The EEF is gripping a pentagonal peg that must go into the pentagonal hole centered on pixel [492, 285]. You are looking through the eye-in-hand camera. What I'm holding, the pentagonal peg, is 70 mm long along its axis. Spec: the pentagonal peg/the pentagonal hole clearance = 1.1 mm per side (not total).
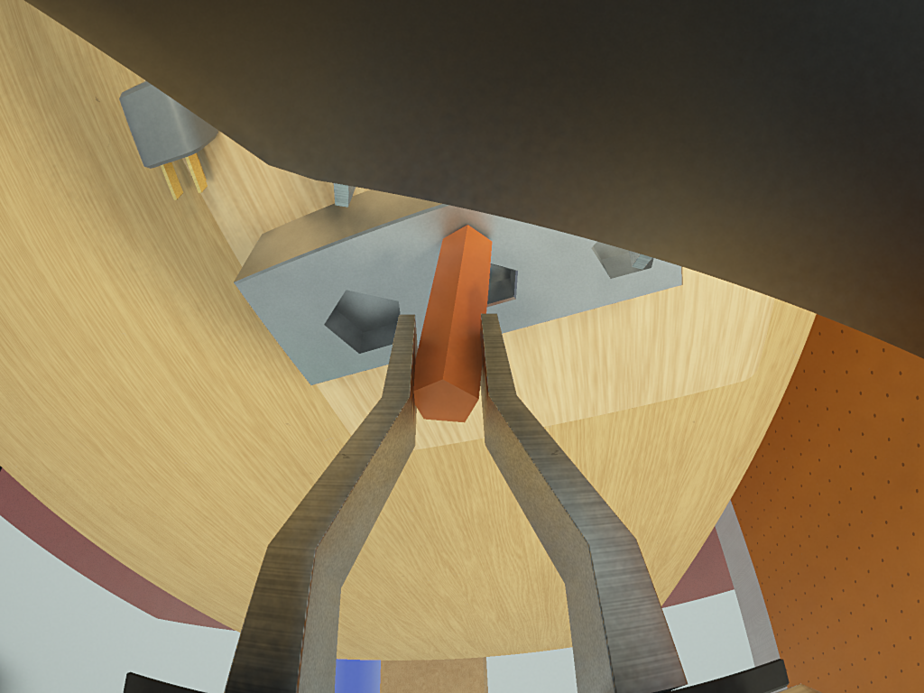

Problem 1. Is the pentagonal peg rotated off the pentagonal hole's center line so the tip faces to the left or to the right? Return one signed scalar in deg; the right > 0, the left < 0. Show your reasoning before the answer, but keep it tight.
Tip at [467, 246]
50 mm back along its center line: [452, 347]
If it were straight, that would be at [474, 341]
The difference has a component of 23.2 px to the left
At about 3.67 px/mm, that's 23.2 / 3.67 = 6.3 mm
Its back end leans asin(6.3 / 50) = 7° that way, so its tip points to the right
Answer: 7
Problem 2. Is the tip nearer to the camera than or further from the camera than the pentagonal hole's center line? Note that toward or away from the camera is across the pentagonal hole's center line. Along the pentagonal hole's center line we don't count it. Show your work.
Tip at [467, 246], pentagonal hole at [492, 285]
Gap along the axis ≈ 1.1 mm
Pushed straight in, it lands at [467, 245]
Its miss has a component of 43.0 px nearer to the camera
Scale that way ≈ 2.28 px/mm
Offset = 43.0 / 2.28 = 18.9 mm
Answer: Nearer
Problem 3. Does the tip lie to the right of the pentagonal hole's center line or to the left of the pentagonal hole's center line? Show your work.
Tip at [467, 246], pentagonal hole at [492, 285]
Gap along the axis ≈ 1.1 mm
Pushed straight in, it lands at [467, 245]
Its miss has a component of 21.0 px to the left
Scale that way ≈ 2.73 px/mm
Offset = 21.0 / 2.73 = 7.7 mm
Answer: Left
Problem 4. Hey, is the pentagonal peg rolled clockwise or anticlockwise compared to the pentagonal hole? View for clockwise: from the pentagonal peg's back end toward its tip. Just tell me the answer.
Clockwise
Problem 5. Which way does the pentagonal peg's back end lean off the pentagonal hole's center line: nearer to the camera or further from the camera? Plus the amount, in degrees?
Further, 2°
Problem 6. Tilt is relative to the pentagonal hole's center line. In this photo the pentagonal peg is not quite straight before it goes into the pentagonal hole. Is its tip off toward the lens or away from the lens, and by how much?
Toward the lens, 2°
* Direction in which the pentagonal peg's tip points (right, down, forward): [0.09, -0.71, 0.70]
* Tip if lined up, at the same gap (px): [493, 287]
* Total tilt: 7°
